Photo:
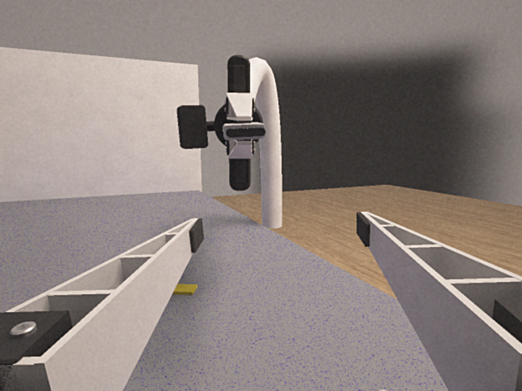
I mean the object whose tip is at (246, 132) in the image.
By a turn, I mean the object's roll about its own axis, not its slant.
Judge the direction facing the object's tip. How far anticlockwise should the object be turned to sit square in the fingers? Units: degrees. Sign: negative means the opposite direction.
-3

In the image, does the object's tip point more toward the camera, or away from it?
toward
